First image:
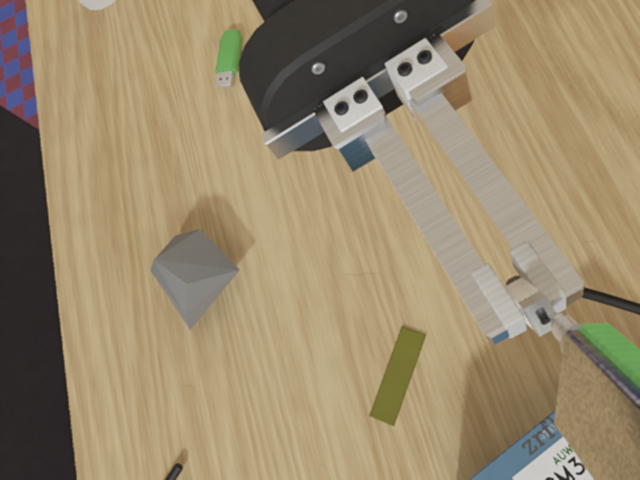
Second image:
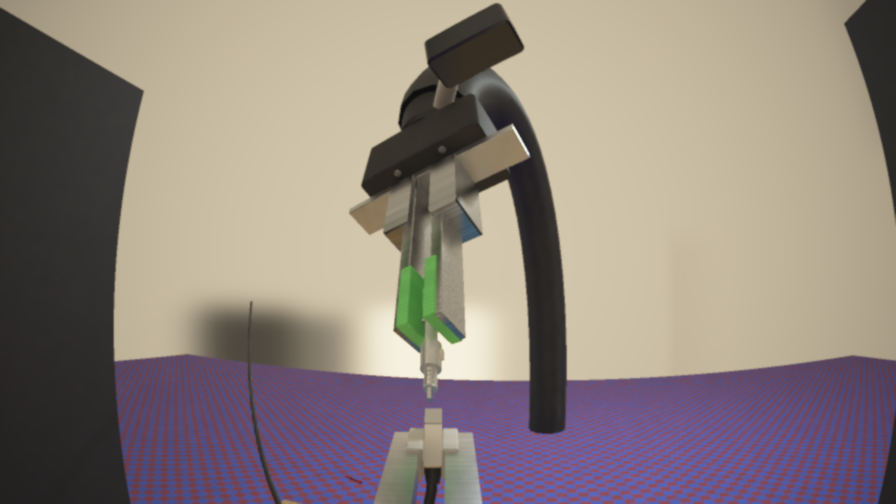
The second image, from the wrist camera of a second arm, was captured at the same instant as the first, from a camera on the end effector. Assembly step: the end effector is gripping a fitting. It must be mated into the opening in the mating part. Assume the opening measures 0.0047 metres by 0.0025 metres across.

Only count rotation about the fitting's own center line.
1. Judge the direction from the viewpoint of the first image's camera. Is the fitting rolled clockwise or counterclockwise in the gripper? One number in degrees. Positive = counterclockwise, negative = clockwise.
24

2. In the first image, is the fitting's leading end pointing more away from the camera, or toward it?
away
